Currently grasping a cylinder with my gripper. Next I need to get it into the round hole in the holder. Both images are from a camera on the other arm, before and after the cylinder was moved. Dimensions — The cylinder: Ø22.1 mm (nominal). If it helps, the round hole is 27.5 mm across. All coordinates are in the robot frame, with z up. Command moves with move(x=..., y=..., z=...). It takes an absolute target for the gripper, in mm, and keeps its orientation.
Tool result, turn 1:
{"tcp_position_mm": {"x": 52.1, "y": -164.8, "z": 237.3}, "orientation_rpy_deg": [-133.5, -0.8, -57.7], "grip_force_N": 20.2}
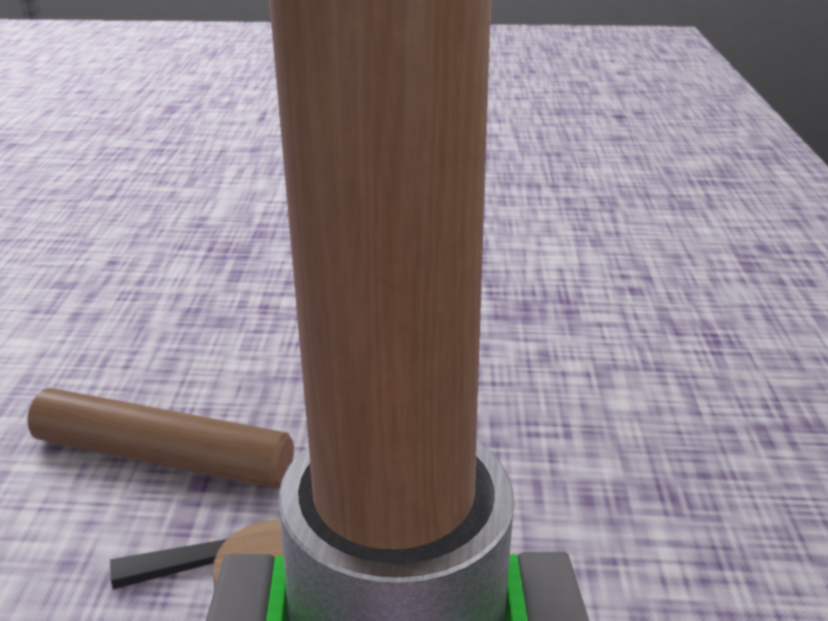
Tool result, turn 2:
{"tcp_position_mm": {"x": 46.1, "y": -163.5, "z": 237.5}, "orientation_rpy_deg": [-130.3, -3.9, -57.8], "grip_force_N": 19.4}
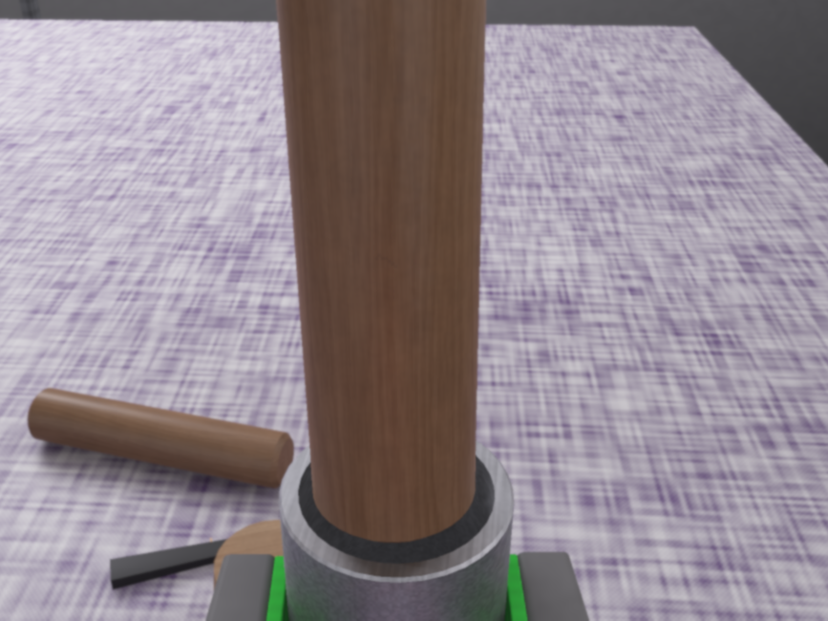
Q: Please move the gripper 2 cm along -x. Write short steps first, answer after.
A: Now at {"x": 46.1, "y": -163.5, "z": 237.5}
Move by {"x": -20.0, "y": 0.0, "z": 0.0}
x: 46.1 - 20.0 = 26.1
y: -163.5 + 0.0 = -163.5
z: 237.5 + 0.0 = 237.5
Answer: move(x=26.1, y=-163.5, z=237.5)
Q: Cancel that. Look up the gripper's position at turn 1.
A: {"x": 52.1, "y": -164.8, "z": 237.3}
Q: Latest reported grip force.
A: 19.4 N
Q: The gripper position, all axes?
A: {"x": 46.1, "y": -163.5, "z": 237.5}
